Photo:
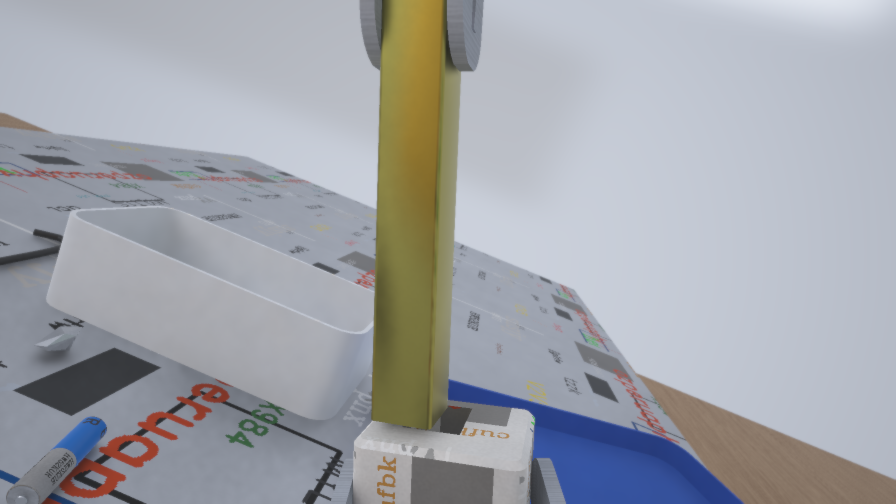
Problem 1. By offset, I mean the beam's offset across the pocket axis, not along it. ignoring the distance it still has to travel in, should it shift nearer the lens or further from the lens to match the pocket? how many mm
further from the lens, 4.3 mm

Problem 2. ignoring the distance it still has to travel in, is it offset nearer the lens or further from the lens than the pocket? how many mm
nearer the lens, 4.3 mm

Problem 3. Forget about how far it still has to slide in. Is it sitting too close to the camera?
Yes

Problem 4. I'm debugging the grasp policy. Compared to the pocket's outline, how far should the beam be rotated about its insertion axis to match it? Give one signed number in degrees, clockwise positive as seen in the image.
-3°

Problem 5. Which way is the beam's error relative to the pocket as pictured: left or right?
Left

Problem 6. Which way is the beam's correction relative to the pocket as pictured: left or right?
Right

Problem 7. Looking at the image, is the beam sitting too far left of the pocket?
Yes

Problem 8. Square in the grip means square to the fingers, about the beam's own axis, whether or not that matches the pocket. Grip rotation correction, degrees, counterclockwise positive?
+3°

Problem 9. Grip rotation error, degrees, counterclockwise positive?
-3°
